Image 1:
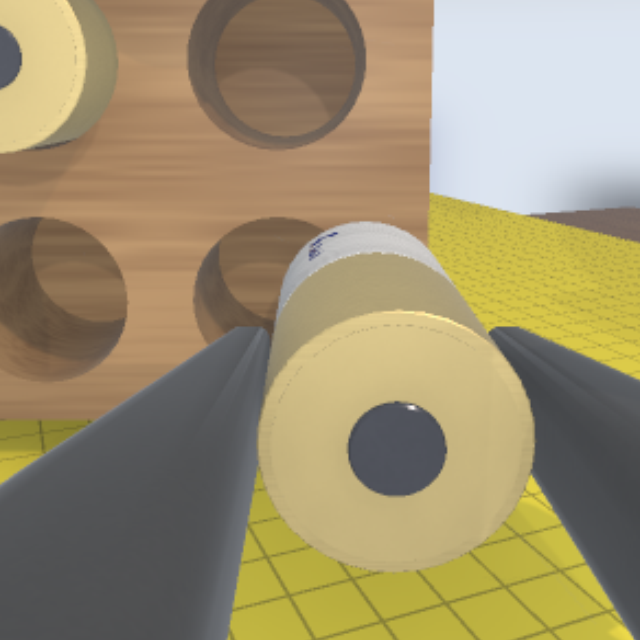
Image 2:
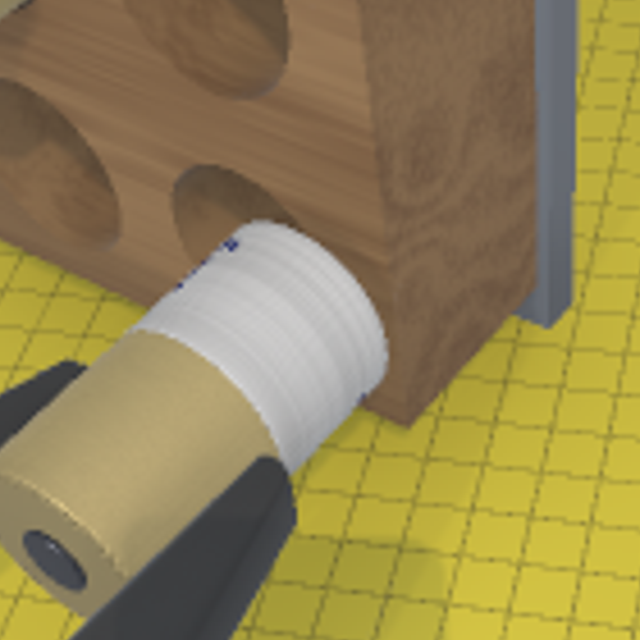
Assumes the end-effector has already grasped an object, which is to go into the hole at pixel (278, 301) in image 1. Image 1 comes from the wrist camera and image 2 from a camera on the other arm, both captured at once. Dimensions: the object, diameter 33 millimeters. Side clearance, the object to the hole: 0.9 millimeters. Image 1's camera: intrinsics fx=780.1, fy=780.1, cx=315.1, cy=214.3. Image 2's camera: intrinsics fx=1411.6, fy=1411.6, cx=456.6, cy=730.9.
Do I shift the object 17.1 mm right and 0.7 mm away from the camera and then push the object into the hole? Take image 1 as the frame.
Not yet. That move goes the wrong way. Move the object 17.1 mm left and 0.7 mm away from the camera. Then slide it straight in.
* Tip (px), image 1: (364, 304)
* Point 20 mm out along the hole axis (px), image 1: (273, 331)
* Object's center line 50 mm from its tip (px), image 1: (387, 408)
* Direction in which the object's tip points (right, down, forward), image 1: [0.00, -0.16, 0.99]
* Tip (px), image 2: (307, 309)
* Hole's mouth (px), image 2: (251, 257)
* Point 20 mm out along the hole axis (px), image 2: (177, 328)
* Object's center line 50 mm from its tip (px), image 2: (107, 509)
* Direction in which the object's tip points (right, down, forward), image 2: [0.56, -0.72, 0.41]
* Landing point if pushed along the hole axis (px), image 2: (330, 286)
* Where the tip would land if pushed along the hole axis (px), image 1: (362, 295)
